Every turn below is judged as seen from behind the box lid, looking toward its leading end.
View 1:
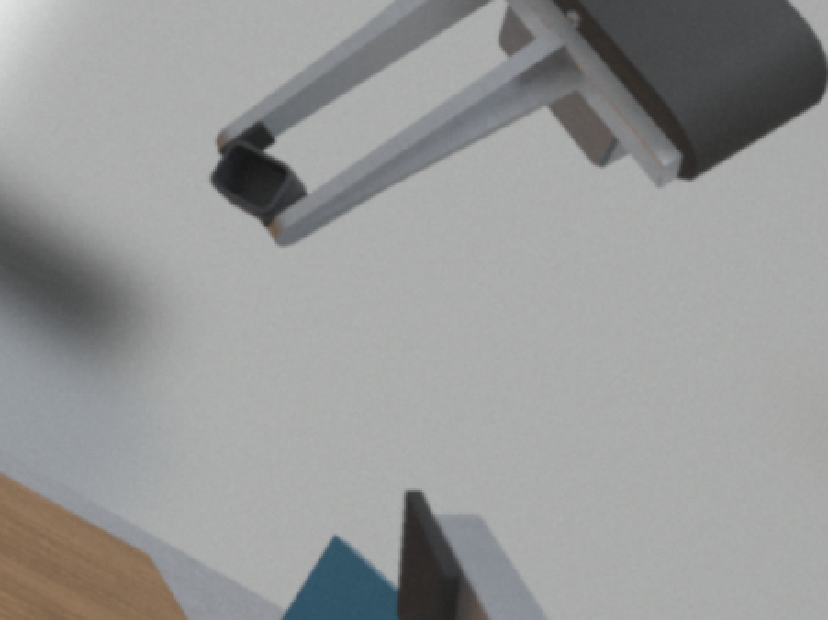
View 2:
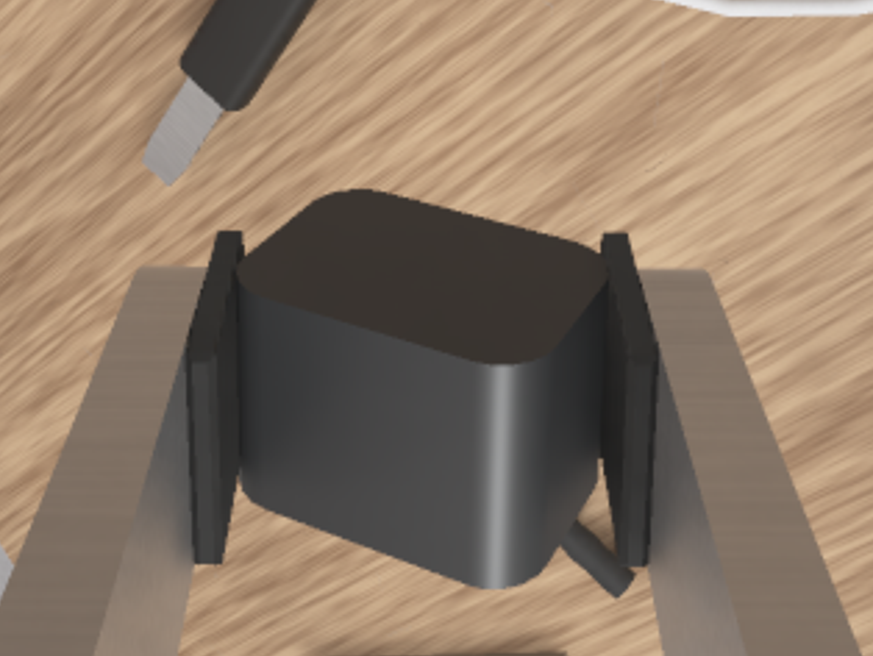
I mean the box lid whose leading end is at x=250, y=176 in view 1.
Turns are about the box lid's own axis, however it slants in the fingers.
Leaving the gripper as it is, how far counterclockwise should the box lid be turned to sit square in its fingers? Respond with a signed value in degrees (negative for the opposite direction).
+27

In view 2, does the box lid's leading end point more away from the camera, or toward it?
Away
